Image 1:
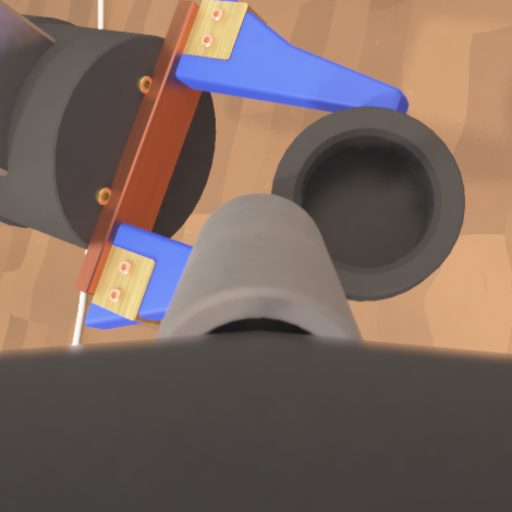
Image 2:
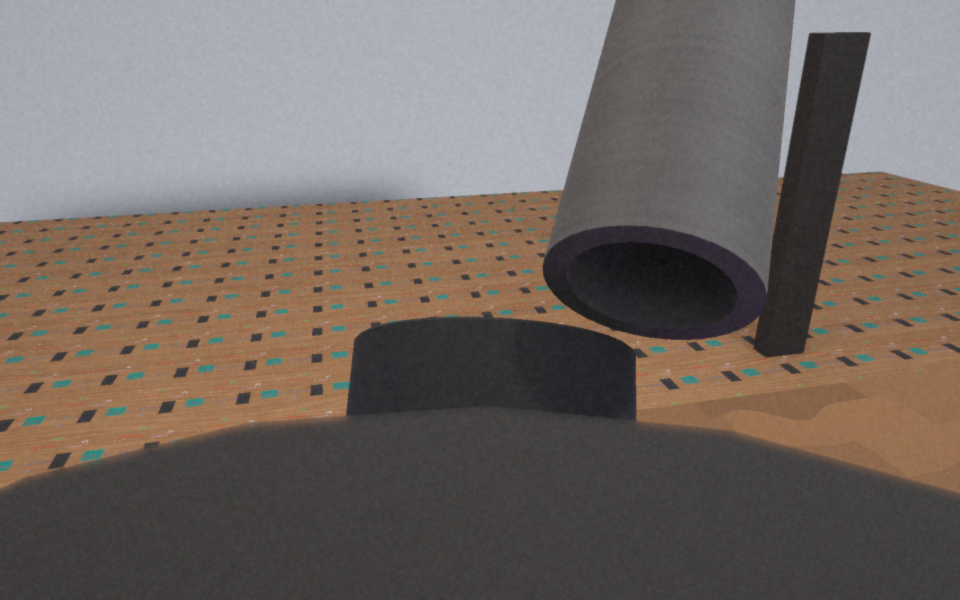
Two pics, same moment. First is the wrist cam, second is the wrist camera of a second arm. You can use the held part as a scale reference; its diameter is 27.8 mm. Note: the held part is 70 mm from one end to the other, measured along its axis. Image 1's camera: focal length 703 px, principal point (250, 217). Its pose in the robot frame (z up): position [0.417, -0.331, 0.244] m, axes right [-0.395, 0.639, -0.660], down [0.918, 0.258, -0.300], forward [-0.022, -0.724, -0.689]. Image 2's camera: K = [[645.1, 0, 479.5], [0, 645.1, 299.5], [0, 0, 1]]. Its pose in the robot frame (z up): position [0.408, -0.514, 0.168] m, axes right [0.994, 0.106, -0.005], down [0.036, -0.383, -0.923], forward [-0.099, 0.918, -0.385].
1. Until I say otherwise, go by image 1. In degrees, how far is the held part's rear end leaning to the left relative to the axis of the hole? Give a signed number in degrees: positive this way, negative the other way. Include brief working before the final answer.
Tip at (259, 257)
30 mm back along its center line: (259, 300)
If it were straight, that would be at (242, 253)
The difference has a component of 15.7 px to the right
At about 5.84 px/mm, that's 15.7 / 5.84 = 2.7 mm
Its rear end leans asin(2.7 / 30) = 5° that way, so its tip points to the left
=> -5
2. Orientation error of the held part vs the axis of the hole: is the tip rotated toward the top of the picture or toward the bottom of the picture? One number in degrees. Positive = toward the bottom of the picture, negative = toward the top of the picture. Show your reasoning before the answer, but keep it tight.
Tip at (259, 257)
30 mm back along its center line: (259, 300)
If it were straight, that would be at (242, 253)
The difference has a component of 46.9 px toward the bottom of the picture
At about 5.9 px/mm, that's 46.9 / 5.9 = 7.9 mm
Its rear end leans asin(7.9 / 30) = 15° that way, so its tip points toward the top of the picture
=> -15
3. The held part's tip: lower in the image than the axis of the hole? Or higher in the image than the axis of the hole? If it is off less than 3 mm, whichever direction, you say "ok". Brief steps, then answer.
Tip at (259, 257), hole at (366, 200)
Gap along the axis ≈ 5.4 mm
Pushed straight in, it lands at (261, 258)
Its miss has a component of 57.0 px toward the bottom of the picture
Scale that way ≈ 4.56 px/mm
Offset = 57.0 / 4.56 = 12.5 mm
=> Lower
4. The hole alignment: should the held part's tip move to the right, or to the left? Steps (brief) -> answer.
Tip at (259, 257), hole at (366, 200)
Gap along the axis ≈ 5.4 mm
Pushed straight in, it lands at (261, 258)
Its miss has a component of 105.2 px to the left
Scale that way ≈ 4.59 px/mm
Offset = 105.2 / 4.59 = 22.9 mm
=> Right
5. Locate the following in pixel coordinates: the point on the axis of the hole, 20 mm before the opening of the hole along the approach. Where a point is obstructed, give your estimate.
(372, 189)
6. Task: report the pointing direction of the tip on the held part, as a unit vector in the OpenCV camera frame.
[0.01, -0.19, 0.98]
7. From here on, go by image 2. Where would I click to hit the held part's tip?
(648, 289)
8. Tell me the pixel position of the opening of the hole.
(493, 351)
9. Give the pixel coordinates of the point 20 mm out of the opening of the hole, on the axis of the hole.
(499, 229)
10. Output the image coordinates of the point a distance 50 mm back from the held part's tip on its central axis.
(698, 24)
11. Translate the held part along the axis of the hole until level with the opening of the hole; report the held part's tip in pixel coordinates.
(649, 331)
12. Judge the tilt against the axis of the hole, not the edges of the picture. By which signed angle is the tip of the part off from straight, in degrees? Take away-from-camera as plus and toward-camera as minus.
-11°
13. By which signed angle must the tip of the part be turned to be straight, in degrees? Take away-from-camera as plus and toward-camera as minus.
+11°
